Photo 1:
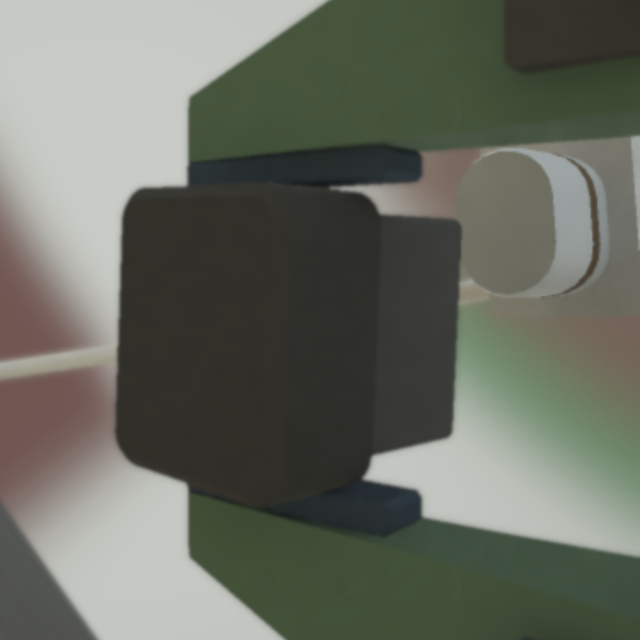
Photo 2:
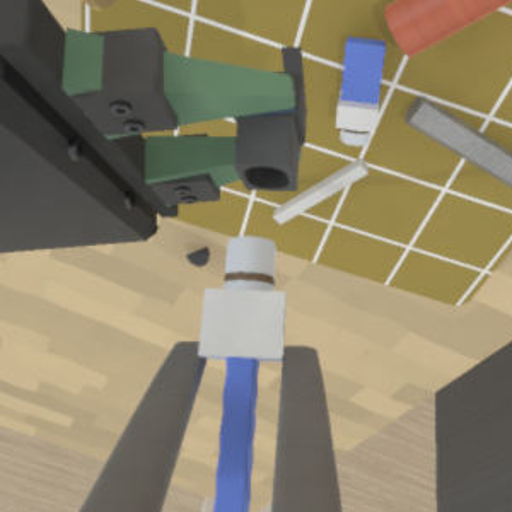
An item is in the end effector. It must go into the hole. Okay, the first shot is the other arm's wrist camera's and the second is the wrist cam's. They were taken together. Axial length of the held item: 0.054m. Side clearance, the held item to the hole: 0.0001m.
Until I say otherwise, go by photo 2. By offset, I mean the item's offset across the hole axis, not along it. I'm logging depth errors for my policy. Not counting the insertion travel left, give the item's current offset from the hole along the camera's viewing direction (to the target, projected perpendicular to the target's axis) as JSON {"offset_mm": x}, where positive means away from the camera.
{"offset_mm": -8.9}
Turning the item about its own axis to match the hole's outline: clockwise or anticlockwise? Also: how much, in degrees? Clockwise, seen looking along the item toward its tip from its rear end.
6.5° anticlockwise
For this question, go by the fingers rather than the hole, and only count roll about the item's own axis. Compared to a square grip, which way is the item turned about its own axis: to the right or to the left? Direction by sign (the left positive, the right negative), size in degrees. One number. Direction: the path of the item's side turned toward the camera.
0.0
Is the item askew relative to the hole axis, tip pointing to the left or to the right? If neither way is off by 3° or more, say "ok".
ok
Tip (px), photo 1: (503, 222)
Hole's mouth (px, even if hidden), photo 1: (384, 322)
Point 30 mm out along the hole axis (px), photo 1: (545, 310)
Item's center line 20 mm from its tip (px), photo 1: (590, 227)
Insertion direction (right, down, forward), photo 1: [-0.78, 0.00, -0.62]
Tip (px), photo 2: (252, 244)
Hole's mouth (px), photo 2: (267, 178)
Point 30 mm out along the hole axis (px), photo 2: (258, 301)
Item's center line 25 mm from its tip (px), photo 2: (243, 363)
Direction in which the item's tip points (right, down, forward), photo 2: [0.04, -0.95, 0.31]
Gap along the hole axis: 19.1 mm
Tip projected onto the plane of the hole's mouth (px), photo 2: (258, 164)
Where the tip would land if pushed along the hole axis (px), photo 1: (394, 215)
